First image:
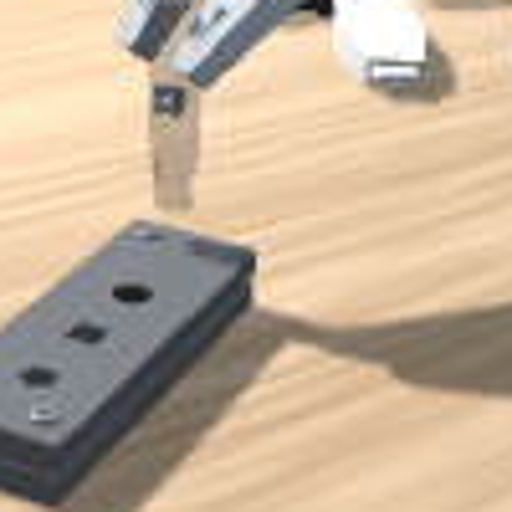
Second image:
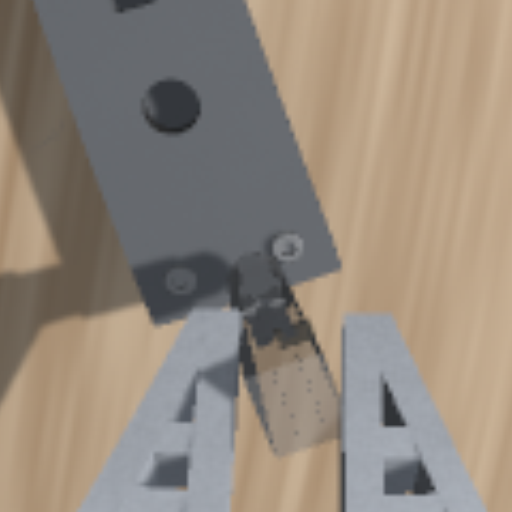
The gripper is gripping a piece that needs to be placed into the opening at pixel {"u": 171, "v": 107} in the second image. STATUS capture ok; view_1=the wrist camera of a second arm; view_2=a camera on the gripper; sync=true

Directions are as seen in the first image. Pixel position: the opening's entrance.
[132, 293]

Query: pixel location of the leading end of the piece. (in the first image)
[174, 207]

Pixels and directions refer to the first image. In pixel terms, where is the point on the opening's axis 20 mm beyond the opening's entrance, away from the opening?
[138, 189]

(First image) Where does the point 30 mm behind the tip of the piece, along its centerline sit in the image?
[175, 50]

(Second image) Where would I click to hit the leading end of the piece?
[255, 275]

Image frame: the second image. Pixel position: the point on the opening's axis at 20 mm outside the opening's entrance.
[161, 137]

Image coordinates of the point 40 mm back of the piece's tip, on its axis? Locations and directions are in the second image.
[298, 406]

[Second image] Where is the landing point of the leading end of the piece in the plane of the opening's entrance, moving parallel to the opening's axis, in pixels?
[254, 259]

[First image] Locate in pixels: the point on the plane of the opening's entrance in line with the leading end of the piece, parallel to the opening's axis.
[171, 240]

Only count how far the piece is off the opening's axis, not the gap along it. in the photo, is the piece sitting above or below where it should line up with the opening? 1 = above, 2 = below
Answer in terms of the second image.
2

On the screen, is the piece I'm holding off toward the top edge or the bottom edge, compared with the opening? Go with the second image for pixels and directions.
bottom

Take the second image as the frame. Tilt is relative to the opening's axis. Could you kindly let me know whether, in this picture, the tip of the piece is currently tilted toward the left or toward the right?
The tip is tilted toward the left.

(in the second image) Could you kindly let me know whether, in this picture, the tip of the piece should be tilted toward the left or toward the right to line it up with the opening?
The tip should be tilted toward the right.

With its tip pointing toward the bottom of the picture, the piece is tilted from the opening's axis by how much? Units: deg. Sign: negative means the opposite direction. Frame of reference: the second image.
0

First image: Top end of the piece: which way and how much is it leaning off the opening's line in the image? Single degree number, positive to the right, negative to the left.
-3°
